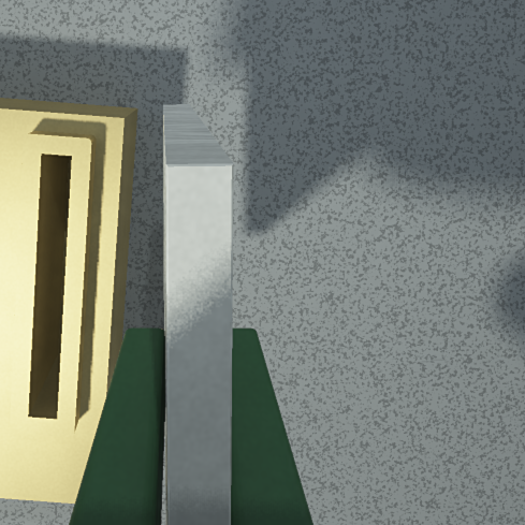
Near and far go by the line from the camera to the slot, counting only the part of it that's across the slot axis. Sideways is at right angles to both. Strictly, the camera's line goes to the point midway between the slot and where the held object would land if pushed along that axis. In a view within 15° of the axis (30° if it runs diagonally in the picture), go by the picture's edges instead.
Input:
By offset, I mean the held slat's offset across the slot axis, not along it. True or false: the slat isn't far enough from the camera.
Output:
True

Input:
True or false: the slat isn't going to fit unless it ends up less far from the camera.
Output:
False

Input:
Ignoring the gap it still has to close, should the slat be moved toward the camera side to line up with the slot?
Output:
No

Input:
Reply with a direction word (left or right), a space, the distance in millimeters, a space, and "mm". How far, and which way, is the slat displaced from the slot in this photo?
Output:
right 25.1 mm

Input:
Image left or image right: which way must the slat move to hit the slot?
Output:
Image left

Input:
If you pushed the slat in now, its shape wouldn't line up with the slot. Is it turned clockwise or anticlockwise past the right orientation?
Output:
It's turned anticlockwise past it.

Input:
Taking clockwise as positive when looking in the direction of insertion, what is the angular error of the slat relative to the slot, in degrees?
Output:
-4°

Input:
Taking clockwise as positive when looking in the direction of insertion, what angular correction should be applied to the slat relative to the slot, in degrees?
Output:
4°

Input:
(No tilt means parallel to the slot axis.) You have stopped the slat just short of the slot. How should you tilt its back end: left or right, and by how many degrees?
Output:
Left, 3°
